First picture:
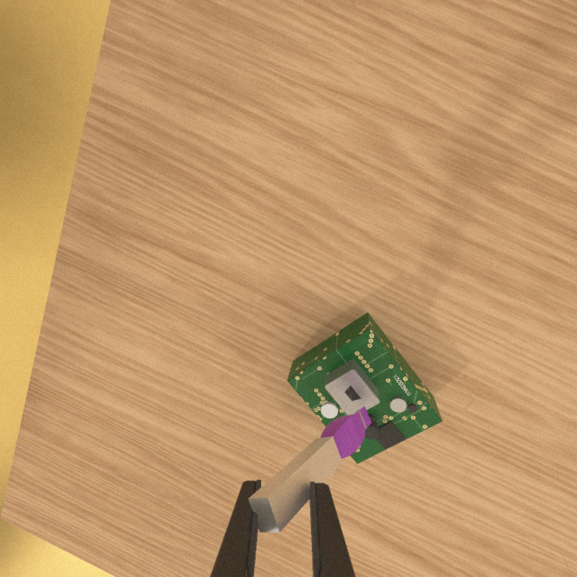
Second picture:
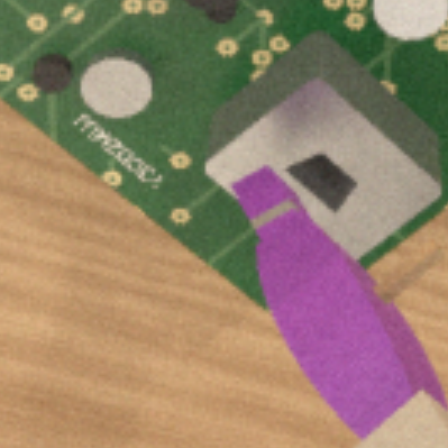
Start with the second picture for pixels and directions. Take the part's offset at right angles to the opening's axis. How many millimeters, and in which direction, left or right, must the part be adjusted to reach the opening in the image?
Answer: 5.6 mm, right
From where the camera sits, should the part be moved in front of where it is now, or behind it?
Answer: behind
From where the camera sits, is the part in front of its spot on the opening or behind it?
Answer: in front
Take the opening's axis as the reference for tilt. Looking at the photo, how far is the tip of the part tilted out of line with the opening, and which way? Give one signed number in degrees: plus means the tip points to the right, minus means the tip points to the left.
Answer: -26°
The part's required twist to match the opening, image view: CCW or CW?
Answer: CCW
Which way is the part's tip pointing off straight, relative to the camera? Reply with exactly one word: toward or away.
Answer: toward
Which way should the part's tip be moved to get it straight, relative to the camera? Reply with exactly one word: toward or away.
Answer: away
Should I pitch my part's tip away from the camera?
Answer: Yes.
